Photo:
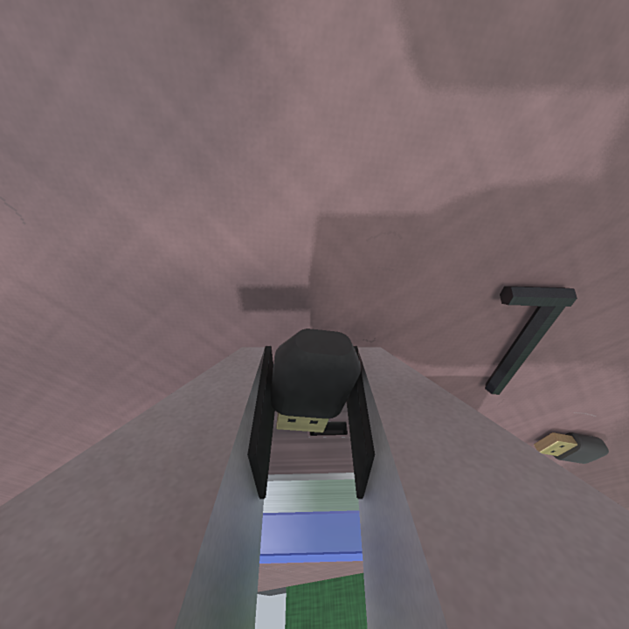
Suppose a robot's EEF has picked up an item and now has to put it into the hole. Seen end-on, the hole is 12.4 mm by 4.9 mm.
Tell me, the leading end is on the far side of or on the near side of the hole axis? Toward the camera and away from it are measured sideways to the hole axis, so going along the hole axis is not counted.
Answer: near side

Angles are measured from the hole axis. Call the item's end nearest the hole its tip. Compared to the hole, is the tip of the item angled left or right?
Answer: Left.

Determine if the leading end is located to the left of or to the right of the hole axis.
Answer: left

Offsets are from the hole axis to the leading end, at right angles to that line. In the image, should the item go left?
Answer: No

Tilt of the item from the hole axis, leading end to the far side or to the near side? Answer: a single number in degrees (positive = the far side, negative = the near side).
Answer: 6.0

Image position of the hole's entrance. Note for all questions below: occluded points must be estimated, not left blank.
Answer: [328, 428]

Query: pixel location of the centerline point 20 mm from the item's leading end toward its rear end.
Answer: [312, 381]

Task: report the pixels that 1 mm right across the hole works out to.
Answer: 3.0

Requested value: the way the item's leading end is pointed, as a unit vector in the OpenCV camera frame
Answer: [-0.15, 0.67, 0.73]

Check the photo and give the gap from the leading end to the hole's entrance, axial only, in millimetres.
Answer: 22.2 mm

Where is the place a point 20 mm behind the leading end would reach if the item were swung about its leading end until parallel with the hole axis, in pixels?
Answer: [297, 372]

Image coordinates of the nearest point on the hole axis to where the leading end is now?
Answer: [330, 387]

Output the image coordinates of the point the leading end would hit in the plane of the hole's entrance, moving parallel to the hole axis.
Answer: [302, 461]
